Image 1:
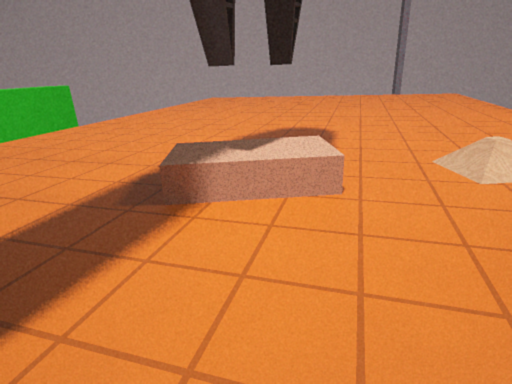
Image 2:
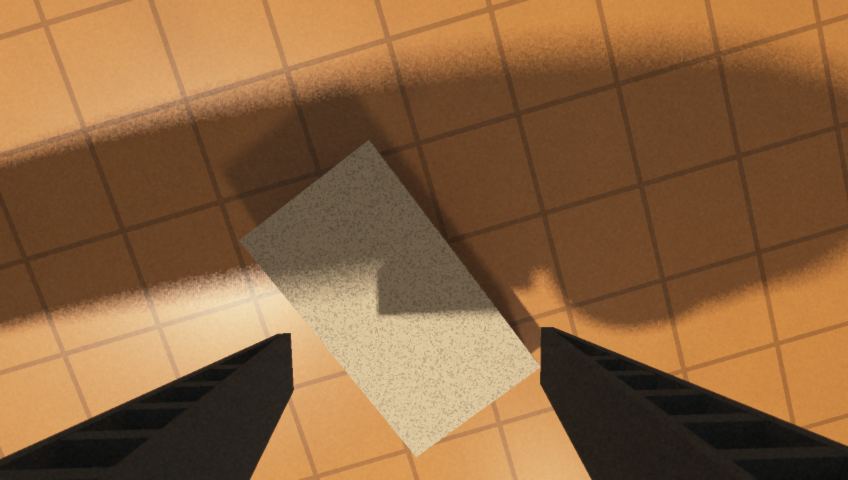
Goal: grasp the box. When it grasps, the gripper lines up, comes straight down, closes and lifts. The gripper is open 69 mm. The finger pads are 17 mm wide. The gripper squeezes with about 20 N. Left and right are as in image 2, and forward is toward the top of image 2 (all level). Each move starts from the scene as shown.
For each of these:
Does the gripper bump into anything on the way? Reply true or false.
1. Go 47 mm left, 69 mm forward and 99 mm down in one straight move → true
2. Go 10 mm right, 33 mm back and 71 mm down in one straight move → true
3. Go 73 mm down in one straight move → true
